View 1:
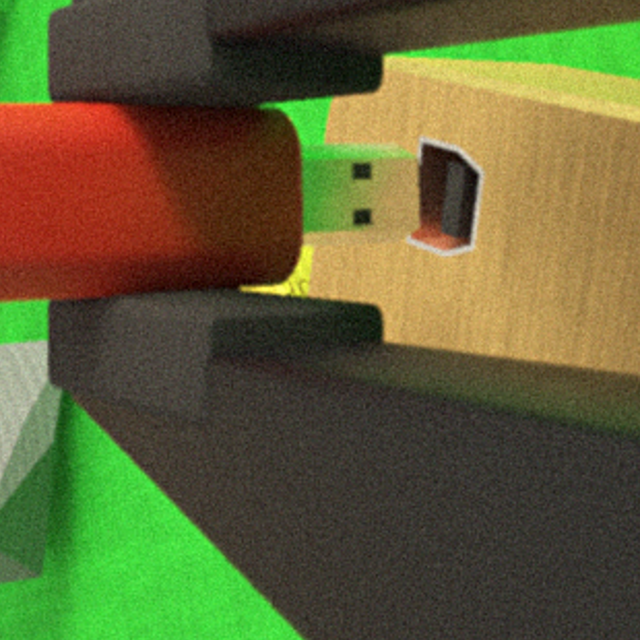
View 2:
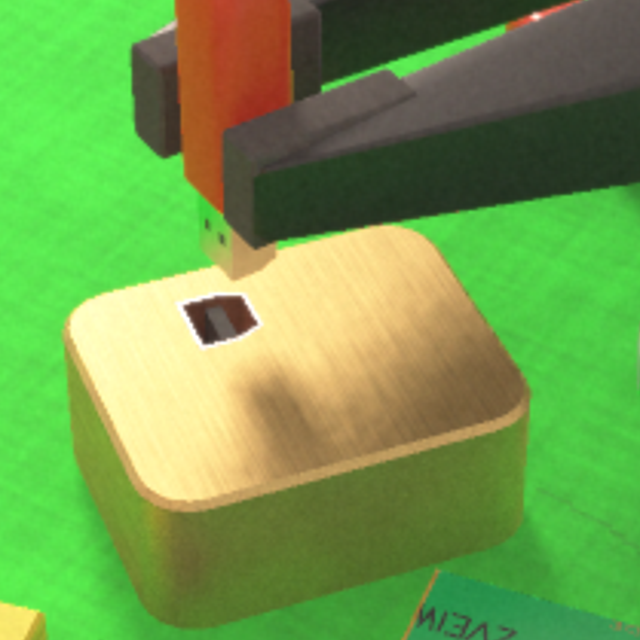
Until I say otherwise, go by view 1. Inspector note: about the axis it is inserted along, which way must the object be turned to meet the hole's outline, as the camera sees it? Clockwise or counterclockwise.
clockwise

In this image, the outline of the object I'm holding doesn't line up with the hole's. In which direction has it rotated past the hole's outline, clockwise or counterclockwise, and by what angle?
Counterclockwise, 12°.

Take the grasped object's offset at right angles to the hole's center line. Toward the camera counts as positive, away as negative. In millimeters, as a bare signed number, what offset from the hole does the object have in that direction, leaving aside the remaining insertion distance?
3.6

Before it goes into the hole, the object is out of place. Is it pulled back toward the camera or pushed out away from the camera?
Pulled back

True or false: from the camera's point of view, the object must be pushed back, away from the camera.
True
